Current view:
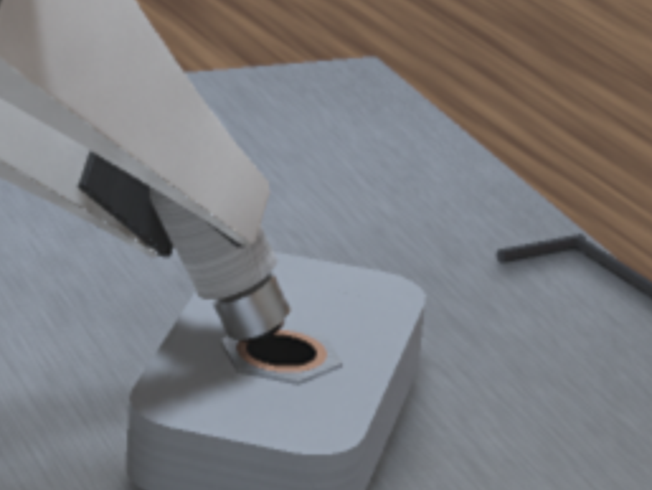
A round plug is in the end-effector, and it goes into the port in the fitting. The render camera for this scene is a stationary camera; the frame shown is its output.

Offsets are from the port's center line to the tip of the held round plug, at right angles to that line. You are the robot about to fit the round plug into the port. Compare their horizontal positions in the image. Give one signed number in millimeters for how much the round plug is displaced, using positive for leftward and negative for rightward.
+4 mm

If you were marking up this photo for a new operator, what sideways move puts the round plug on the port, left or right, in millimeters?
Right, 4 mm

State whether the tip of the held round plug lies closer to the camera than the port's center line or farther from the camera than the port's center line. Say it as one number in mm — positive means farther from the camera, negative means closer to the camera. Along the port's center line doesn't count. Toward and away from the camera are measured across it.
2

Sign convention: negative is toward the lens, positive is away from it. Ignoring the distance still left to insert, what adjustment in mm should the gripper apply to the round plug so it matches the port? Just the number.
-2

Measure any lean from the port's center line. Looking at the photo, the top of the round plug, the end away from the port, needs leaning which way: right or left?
right

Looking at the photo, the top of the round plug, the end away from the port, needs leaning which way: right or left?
right

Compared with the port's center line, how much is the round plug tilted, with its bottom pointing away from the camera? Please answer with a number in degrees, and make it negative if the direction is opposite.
-3
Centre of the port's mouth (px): [281, 350]
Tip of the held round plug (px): [263, 329]
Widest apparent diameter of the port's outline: 72 px
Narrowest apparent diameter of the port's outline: 33 px
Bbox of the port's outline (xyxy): [246, 334, 317, 367]
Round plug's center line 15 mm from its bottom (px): [235, 272]
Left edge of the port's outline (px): [245, 347]
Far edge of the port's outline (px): [282, 334]
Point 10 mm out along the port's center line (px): [284, 310]
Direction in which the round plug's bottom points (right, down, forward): [0.44, 0.88, 0.19]
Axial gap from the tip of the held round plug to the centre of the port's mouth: 4 mm
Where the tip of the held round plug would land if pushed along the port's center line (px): [262, 344]
